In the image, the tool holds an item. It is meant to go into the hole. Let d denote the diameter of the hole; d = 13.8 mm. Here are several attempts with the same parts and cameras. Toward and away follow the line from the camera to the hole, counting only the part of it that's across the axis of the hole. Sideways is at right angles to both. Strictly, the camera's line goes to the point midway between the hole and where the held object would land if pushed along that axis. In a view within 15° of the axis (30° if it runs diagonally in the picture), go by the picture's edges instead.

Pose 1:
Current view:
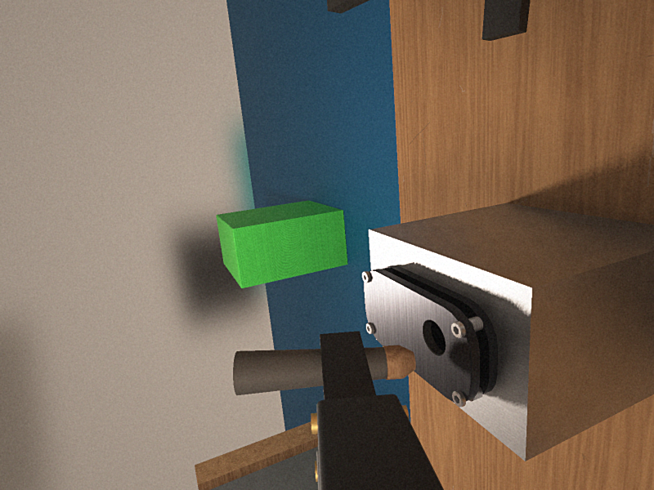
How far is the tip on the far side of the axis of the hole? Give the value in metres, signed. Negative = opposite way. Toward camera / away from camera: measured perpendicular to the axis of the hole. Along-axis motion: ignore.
0.0049
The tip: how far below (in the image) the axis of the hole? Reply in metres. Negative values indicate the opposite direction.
0.0057
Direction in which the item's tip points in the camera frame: [1.00, -0.06, 0.04]

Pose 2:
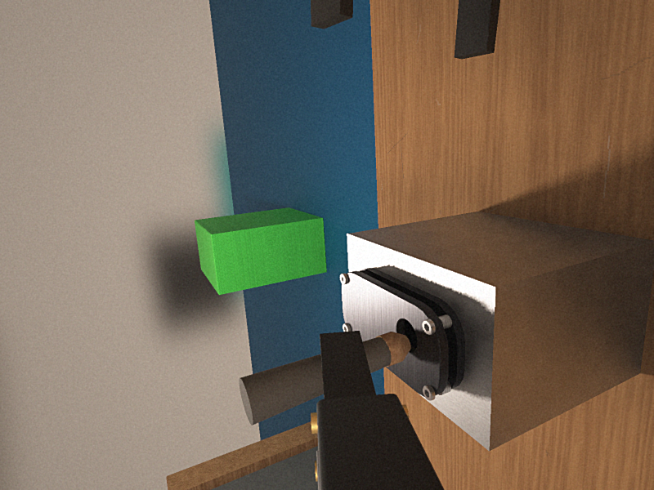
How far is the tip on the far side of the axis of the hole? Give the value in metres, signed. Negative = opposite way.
0.0021
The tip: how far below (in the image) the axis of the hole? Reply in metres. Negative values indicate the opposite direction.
0.0028
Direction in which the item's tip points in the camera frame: [0.89, -0.19, 0.41]

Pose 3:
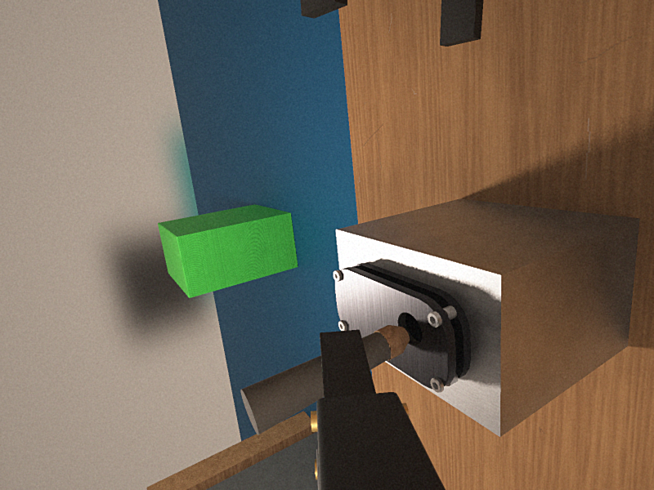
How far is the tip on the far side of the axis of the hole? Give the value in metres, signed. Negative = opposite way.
0.0039
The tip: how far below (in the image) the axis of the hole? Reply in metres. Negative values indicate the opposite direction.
0.0011
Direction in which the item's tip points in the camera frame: [0.86, -0.30, 0.41]

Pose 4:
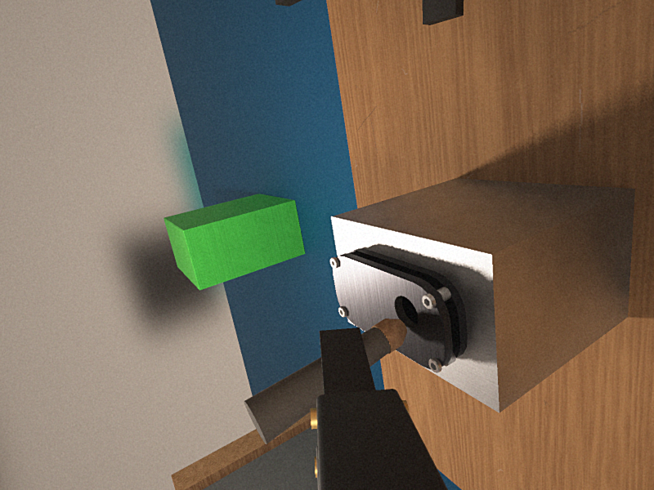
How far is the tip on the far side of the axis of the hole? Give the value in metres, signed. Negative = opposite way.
0.0040
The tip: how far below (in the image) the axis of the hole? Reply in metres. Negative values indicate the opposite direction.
0.0043
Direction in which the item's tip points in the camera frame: [0.82, -0.40, 0.42]

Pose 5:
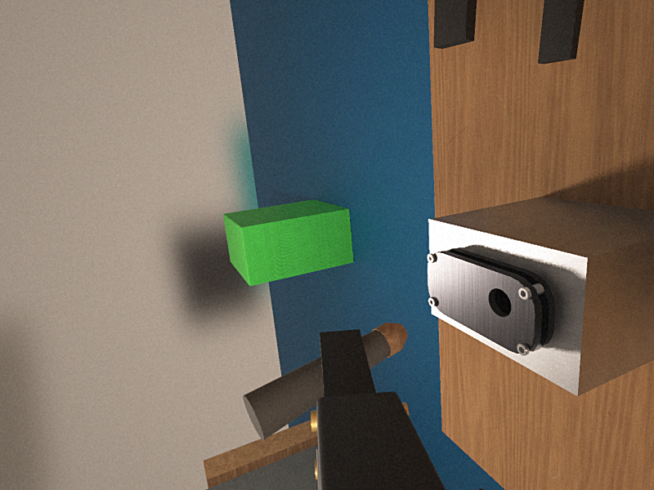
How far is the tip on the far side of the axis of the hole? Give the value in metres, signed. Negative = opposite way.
-0.0071
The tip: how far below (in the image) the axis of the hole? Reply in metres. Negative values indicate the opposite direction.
-0.0011
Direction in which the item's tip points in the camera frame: [0.83, -0.33, 0.45]

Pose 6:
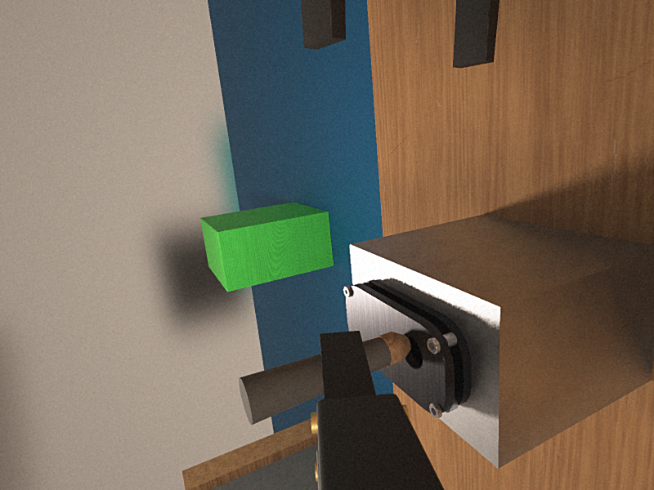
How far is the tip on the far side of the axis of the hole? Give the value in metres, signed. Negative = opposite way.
0.0013
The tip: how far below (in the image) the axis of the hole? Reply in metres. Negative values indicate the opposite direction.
-0.0041
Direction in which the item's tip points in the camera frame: [0.89, -0.19, 0.40]

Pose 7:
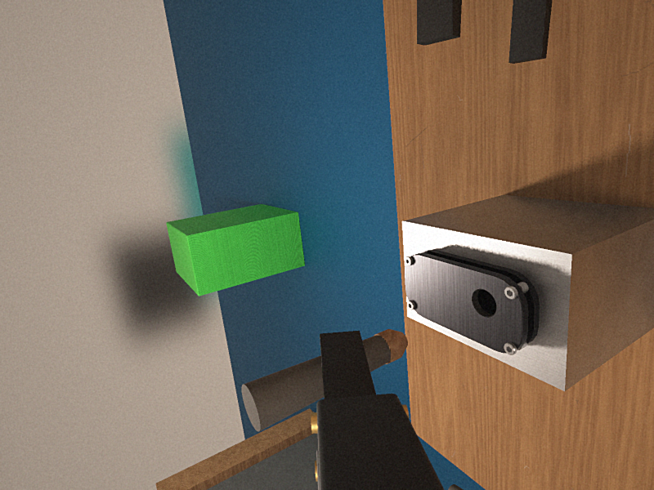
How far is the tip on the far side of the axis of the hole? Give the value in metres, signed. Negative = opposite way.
0.0000
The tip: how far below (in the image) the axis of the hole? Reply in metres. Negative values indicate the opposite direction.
0.0000
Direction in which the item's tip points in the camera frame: [0.85, -0.22, 0.49]

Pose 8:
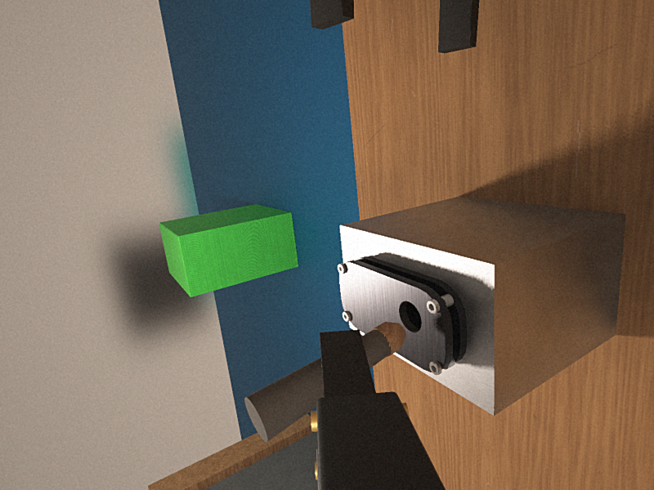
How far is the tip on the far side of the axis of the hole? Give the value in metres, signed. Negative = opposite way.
-0.0021
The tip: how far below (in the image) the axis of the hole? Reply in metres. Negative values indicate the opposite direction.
0.0037
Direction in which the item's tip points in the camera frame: [0.81, -0.33, 0.49]
